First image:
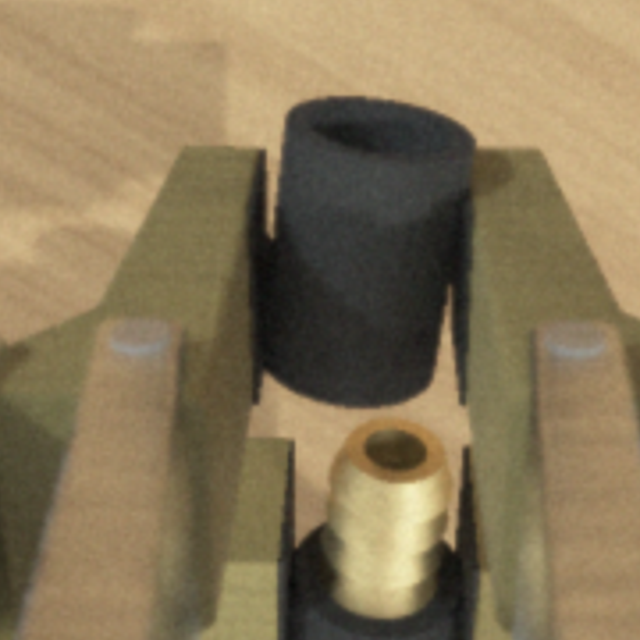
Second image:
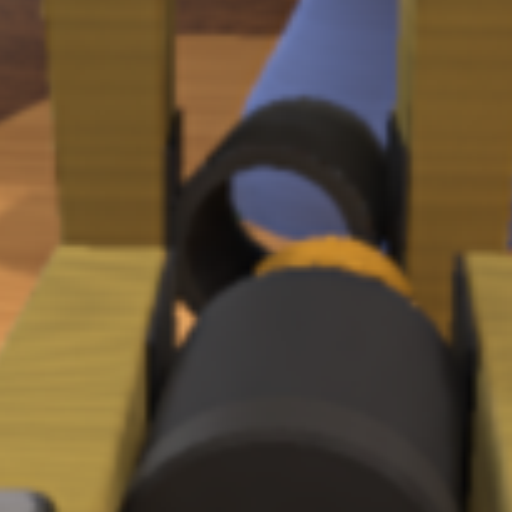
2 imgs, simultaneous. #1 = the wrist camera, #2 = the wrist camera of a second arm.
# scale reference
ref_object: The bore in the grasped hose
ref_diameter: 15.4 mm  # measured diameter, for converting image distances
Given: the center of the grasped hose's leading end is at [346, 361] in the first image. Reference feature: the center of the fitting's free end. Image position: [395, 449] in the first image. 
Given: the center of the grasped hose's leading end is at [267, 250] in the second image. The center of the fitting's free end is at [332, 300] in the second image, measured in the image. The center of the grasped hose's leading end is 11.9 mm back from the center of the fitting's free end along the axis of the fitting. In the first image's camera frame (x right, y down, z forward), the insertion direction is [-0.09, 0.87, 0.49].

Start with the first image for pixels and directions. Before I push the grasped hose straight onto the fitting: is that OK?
Not yet. Swing the grasped hose's rear end 7° toward the viewer, pivoting on its leading end. Shift the grasped hose 6.7 mm to the right. Then push it straight on.
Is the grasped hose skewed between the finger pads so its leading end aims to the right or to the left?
left
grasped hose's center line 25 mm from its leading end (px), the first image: [377, 153]
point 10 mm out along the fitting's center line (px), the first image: [404, 381]
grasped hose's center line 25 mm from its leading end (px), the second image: [299, 194]
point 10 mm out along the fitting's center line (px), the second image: [339, 259]
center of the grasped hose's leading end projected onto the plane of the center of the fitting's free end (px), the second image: [254, 299]
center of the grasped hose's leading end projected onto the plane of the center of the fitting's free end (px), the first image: [337, 444]
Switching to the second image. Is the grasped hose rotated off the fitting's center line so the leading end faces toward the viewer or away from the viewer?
toward
